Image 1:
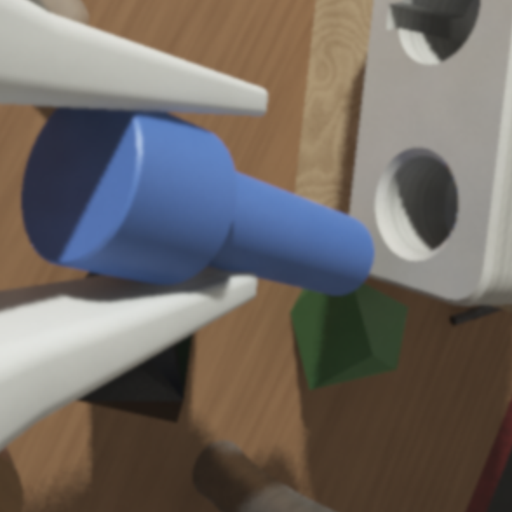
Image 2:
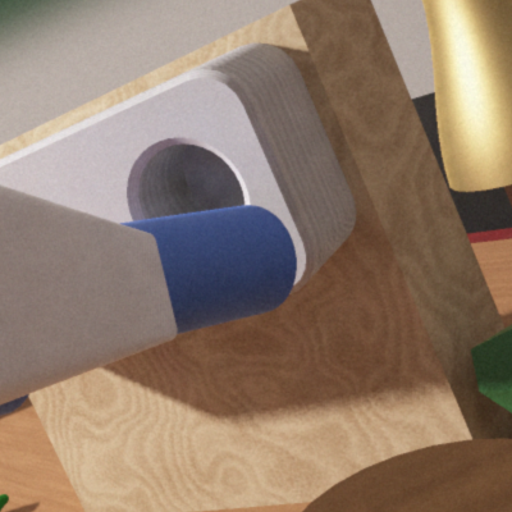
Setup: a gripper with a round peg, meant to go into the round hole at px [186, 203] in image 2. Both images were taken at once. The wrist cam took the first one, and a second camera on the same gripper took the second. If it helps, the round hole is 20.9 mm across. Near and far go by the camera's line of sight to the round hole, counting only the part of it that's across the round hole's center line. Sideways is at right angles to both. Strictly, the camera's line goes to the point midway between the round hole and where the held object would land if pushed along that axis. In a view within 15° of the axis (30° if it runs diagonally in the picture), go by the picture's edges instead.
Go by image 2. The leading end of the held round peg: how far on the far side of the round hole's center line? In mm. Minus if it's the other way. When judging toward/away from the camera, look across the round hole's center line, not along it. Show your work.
Image 2: tip at (251, 259), round hole at (186, 203)
Image 1: tip at (337, 254), round hole at (414, 203)
Let g be the gap along the axis, d the offset away from image 2's camera, and s the offset downward in image 2
s ≈ 14.4 mm
In image 2 it looks -3.1 mm out along the axis: 0.54 g + 0.84 d - 0.07 s = -3.1
In image 1 it looks 12.3 mm across the axis (down is positive): -0.97 d + 0.23 s = 12.3
Solving: g = 10.5 mm, d = -9.3 mm
So: -9.3

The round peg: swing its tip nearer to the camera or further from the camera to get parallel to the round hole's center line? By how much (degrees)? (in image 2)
6 deg further

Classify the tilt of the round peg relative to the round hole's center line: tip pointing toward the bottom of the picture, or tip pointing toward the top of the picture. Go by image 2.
down

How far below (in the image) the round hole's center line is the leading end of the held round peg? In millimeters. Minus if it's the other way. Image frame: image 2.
14.4
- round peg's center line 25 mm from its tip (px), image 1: (271, 234)
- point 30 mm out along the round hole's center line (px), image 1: (300, 196)
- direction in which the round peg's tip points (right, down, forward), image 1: [0.66, 0.25, 0.71]
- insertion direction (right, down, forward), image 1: [0.88, 0.07, 0.47]
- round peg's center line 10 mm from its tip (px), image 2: (209, 267)
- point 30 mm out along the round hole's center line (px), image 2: (100, 265)
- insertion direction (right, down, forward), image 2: [0.58, -0.38, 0.72]
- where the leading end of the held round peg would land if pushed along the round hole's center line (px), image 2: (275, 237)
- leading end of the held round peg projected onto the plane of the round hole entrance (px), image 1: (373, 255)
